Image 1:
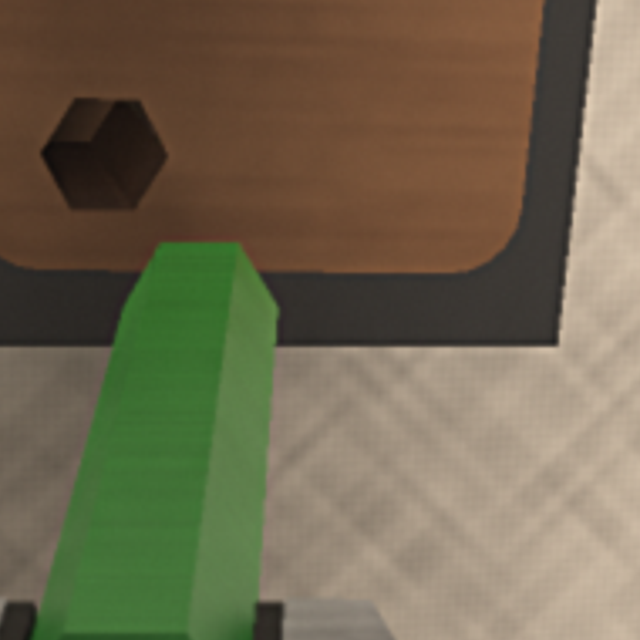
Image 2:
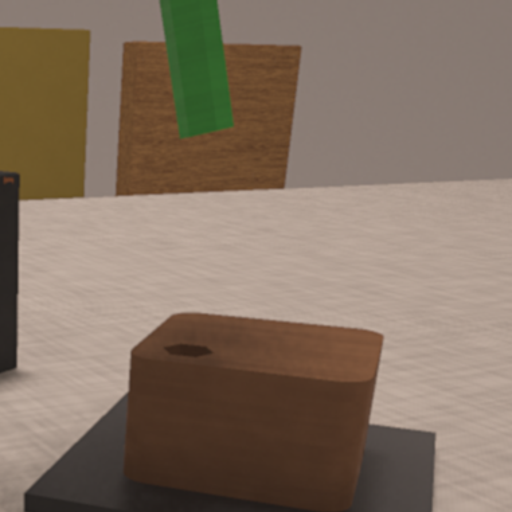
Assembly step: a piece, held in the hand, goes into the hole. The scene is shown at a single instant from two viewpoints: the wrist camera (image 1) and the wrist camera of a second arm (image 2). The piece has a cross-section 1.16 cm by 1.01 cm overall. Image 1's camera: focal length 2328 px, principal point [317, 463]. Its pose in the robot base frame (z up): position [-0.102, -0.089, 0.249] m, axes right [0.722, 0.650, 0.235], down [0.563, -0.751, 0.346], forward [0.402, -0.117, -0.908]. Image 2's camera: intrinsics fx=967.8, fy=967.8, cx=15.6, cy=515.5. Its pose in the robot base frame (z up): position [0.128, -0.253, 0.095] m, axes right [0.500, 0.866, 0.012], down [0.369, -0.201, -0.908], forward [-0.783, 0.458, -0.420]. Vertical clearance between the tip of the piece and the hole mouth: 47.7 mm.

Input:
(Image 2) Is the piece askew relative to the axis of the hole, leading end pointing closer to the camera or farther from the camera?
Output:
Closer
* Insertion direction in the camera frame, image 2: [-0.01, 0.91, 0.42]
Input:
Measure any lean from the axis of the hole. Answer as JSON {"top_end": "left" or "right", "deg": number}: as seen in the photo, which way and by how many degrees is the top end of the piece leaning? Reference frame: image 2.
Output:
{"top_end": "left", "deg": 14}
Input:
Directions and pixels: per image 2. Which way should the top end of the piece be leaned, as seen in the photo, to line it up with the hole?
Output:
Right
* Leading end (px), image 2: [206, 132]
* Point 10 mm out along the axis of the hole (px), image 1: [121, 179]
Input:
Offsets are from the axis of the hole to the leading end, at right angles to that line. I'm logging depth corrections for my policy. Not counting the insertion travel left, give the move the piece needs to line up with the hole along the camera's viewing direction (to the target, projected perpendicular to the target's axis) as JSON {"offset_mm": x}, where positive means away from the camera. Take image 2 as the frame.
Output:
{"offset_mm": 0.7}
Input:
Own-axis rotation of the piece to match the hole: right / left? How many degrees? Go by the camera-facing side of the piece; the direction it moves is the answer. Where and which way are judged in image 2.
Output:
4 deg left
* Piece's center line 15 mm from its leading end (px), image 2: [196, 57]
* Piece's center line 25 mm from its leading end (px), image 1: [181, 416]
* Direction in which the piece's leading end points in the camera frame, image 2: [0.21, 0.92, 0.34]
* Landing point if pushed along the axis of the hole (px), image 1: [104, 162]
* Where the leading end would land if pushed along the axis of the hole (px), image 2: [187, 351]
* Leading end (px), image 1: [200, 306]
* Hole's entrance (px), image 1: [104, 154]
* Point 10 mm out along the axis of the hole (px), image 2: [191, 307]
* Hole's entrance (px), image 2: [188, 350]
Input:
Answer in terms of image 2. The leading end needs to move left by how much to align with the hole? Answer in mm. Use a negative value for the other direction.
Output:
-0.1
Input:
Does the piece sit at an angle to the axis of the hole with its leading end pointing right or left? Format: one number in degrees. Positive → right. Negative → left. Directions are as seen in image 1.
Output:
14
